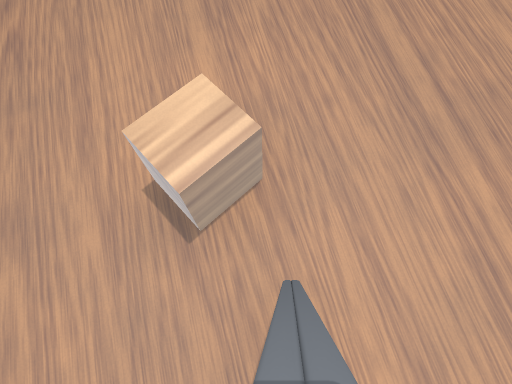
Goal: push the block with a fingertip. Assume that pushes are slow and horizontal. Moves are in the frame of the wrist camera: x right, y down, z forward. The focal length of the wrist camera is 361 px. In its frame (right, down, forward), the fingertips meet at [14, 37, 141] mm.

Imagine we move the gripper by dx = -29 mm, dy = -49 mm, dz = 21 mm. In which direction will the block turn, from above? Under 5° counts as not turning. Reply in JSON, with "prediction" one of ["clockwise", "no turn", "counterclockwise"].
{"prediction": "counterclockwise"}

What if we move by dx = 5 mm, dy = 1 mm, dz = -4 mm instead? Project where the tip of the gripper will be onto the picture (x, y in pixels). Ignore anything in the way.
[304, 293]

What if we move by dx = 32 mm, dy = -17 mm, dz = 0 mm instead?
[373, 241]
